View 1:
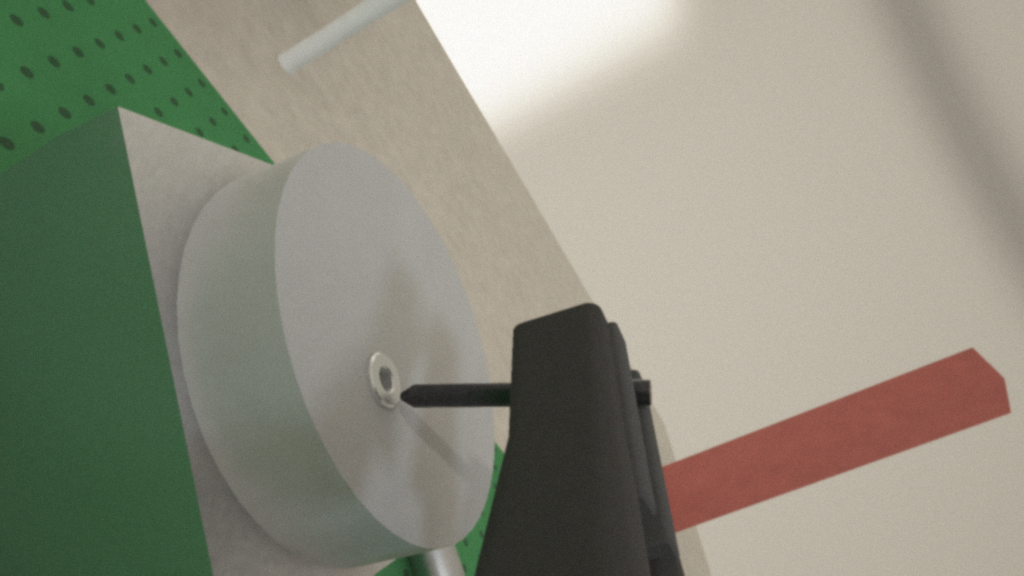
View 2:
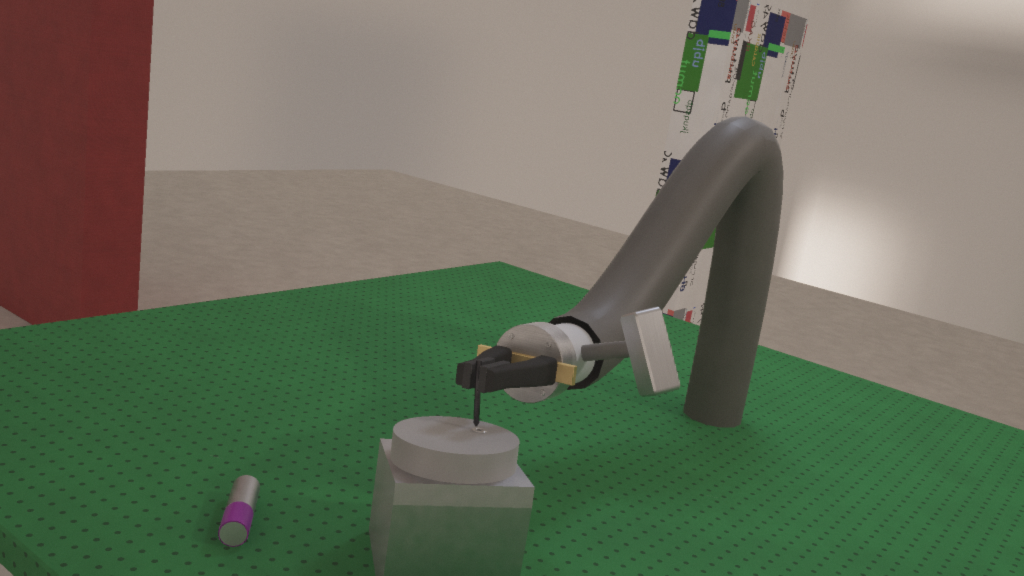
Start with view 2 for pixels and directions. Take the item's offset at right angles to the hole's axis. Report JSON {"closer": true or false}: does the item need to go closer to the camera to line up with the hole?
{"closer": true}
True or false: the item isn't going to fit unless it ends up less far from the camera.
True
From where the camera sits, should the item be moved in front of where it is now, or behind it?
in front
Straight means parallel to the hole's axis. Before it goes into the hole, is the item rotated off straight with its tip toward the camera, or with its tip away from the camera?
It's rotated with its tip toward the camera.
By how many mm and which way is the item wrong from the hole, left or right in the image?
2.7 mm left
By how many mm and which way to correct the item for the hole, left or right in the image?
2.7 mm right
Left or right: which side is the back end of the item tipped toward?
Left
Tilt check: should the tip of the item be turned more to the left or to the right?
left
